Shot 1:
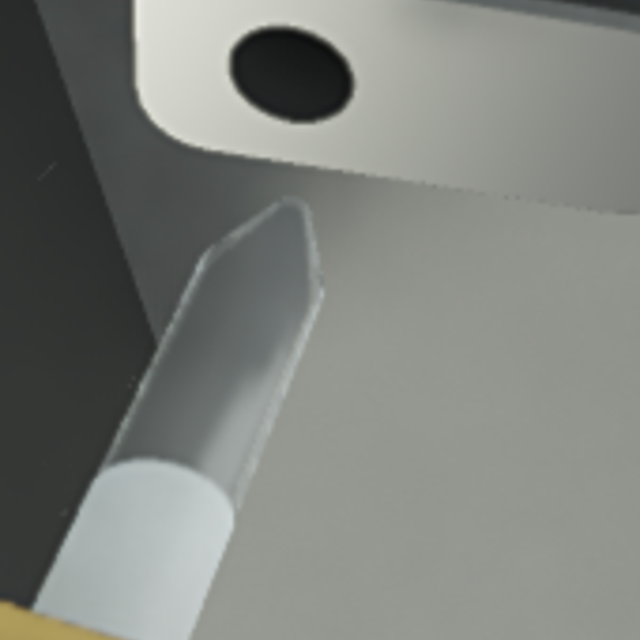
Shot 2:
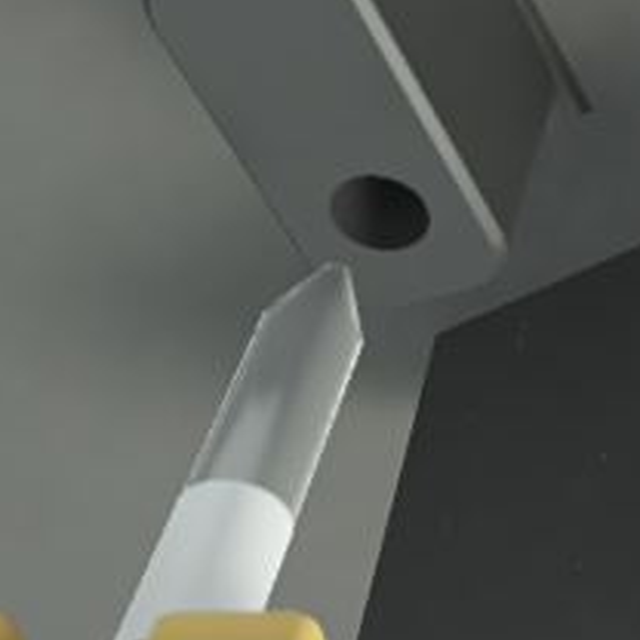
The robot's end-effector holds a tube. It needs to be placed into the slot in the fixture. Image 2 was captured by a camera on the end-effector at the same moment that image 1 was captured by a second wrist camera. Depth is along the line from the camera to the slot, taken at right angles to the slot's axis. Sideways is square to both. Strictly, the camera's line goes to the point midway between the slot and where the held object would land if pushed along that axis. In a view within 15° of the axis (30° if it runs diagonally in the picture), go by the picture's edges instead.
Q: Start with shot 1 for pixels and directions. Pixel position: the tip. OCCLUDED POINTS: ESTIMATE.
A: [294, 206]
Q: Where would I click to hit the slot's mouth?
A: [291, 75]
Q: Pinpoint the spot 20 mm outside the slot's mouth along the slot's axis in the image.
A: [207, 251]
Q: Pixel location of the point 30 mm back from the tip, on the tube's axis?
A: [151, 533]
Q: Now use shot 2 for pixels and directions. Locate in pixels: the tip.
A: [336, 271]
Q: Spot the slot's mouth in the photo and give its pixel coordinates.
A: [379, 213]
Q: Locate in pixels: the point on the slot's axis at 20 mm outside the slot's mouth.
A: [321, 360]
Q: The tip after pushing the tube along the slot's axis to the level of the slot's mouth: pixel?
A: [373, 181]
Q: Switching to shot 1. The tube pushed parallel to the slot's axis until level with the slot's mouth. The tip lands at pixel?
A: [342, 96]
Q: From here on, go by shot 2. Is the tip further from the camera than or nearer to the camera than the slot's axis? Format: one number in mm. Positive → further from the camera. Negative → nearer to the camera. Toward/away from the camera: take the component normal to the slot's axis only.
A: -3.9
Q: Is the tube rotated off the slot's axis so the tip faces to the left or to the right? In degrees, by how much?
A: 0 degrees
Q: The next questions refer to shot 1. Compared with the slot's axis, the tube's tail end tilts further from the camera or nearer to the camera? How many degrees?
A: 0 degrees
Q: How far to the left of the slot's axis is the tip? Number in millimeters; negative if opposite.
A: -4.2
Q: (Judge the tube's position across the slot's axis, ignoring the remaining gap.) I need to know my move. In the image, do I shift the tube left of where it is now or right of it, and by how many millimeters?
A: Left of it, 4.2 mm
